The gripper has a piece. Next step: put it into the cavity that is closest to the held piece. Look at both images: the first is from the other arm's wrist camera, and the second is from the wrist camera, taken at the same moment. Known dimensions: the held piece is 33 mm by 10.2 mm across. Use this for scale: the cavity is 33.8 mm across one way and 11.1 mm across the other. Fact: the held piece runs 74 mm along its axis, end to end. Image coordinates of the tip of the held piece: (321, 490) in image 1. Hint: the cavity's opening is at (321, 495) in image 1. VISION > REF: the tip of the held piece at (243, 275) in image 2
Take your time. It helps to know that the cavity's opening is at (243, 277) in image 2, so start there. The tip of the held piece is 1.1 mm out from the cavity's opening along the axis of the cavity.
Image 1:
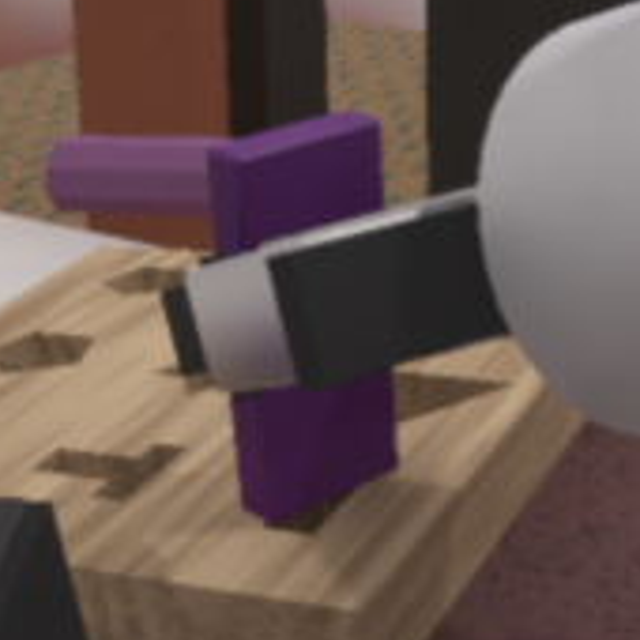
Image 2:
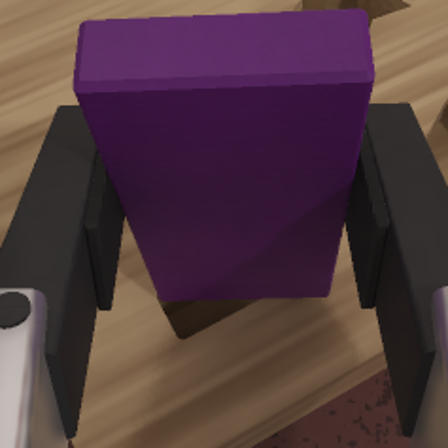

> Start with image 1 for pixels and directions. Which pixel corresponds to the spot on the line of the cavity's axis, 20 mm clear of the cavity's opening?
(316, 401)
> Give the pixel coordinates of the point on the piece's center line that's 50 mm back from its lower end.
(302, 253)
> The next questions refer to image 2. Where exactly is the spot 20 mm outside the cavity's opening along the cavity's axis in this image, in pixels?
(245, 235)
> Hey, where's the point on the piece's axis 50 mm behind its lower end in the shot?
(231, 150)
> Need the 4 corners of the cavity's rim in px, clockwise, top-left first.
(154, 293), (301, 217), (330, 261), (179, 342)
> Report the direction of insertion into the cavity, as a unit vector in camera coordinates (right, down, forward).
[0.01, 0.51, 0.86]
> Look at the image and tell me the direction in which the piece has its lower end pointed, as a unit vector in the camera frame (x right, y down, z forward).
[0.06, 0.49, 0.87]
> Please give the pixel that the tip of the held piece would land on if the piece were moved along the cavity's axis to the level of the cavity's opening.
(243, 277)
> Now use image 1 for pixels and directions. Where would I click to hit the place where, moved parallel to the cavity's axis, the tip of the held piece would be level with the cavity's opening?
(322, 495)
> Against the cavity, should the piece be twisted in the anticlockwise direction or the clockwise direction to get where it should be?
anticlockwise
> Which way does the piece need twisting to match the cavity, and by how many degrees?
Counterclockwise, 29°
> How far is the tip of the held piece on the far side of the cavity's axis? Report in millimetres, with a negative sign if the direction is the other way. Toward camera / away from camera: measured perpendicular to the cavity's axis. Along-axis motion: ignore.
0.0
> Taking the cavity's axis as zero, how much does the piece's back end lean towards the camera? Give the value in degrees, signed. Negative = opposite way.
3
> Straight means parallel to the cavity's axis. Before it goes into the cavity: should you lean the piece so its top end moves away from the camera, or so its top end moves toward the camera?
away
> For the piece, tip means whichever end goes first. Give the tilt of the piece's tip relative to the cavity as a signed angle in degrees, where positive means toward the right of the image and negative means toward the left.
+2°
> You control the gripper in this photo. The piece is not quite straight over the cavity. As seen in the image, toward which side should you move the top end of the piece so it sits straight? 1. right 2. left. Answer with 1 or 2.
1
